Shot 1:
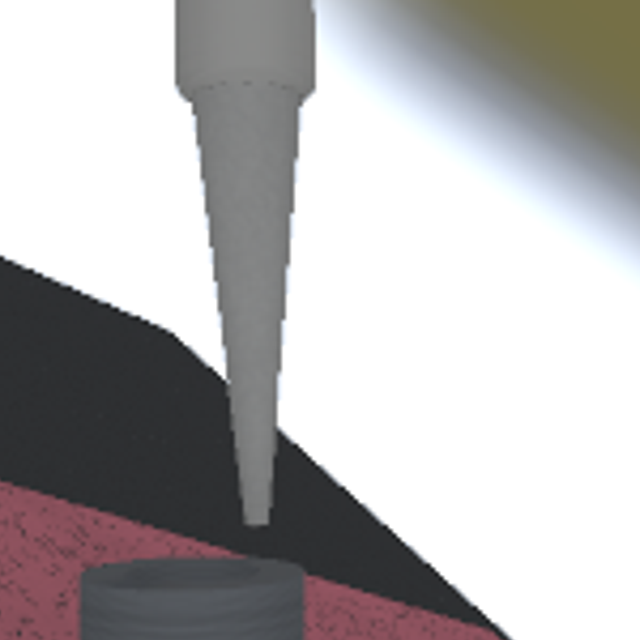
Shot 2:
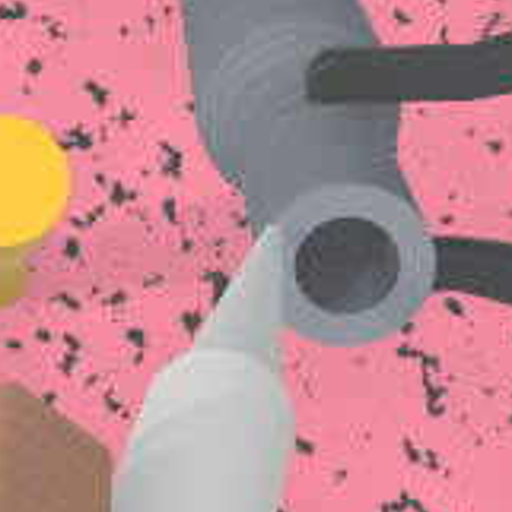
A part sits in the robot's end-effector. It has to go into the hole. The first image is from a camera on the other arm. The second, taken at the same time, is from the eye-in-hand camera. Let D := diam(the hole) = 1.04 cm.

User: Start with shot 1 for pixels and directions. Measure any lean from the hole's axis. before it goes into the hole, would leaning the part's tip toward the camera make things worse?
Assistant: yes

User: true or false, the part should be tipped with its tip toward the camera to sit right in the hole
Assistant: false

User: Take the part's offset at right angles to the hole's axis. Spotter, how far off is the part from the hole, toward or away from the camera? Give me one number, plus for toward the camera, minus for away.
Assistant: -7 mm

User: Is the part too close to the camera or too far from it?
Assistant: Too far

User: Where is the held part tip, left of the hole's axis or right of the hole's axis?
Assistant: right

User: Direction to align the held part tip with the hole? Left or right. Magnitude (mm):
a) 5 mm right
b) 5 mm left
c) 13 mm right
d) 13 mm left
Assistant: b

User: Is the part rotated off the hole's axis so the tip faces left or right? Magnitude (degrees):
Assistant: right, 0.3°

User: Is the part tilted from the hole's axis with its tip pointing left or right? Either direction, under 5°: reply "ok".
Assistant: ok
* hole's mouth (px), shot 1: [192, 572]
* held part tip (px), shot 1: [257, 525]
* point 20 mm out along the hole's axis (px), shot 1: [187, 310]
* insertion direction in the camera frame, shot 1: [0.01, 1.00, 0.10]
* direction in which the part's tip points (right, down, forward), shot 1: [0.03, 0.99, -0.10]
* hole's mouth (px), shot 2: [347, 266]
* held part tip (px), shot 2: [272, 232]
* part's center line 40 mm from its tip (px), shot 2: [211, 441]
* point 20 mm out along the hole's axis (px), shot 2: [375, 357]
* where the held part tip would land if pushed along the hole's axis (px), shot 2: [270, 222]
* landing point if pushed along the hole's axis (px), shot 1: [257, 557]

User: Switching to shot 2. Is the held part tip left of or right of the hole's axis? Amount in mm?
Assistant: left, 6 mm

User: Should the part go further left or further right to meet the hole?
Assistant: right

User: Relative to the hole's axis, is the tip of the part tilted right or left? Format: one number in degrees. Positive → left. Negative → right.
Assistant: -11.2

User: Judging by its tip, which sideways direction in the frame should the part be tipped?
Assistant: Left

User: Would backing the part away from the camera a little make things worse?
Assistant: No

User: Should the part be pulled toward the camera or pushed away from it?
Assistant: pushed
